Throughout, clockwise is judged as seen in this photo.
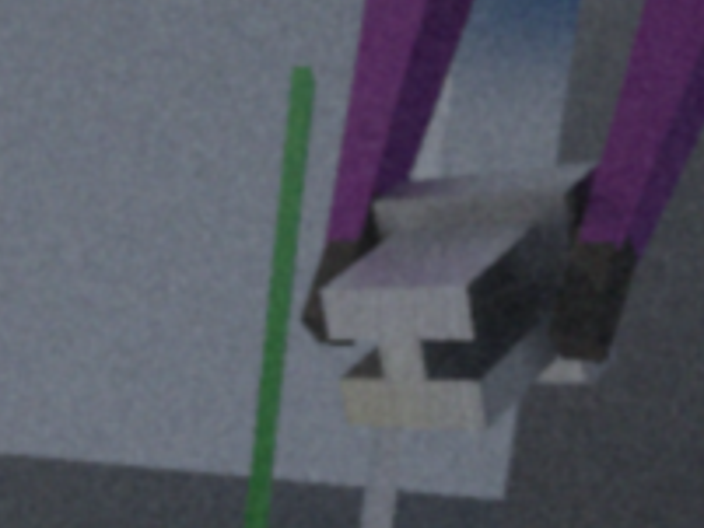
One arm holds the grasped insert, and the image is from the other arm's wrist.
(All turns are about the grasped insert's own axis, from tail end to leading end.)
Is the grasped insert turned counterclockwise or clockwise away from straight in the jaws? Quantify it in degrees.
Counterclockwise, 5°
